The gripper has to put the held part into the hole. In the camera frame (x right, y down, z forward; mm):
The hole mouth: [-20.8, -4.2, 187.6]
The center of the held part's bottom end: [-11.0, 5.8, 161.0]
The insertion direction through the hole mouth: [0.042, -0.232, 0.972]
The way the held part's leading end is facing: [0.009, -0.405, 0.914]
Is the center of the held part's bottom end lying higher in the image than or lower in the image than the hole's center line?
Lower

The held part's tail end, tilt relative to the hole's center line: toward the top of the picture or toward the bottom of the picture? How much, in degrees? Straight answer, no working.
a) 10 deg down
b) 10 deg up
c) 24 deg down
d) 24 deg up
a

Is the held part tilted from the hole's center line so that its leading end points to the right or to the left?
Left

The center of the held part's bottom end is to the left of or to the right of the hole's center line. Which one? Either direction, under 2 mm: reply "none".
Right
